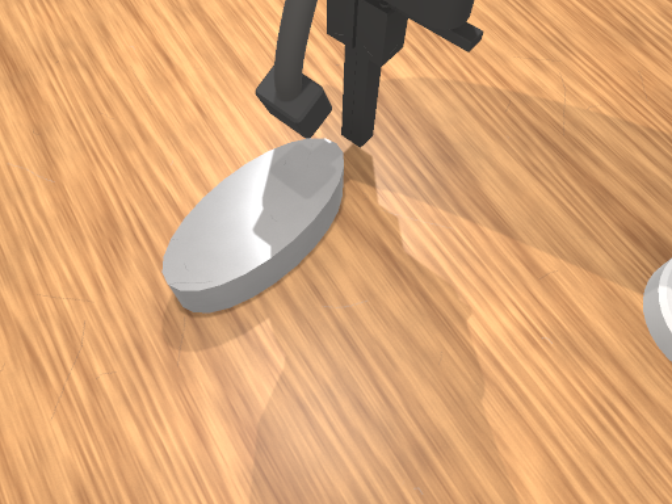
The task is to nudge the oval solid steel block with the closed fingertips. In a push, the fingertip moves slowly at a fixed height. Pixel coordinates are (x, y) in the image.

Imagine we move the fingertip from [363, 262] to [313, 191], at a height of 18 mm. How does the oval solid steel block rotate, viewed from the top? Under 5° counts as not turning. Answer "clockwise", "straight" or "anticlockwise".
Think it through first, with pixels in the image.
In the image, it goes mostly up.
The center of mass is at [260, 223].
The push's line passes right of the center of mass.
Pushing up, right of the center of mass, turns it counterclockwise.
Answer: anticlockwise
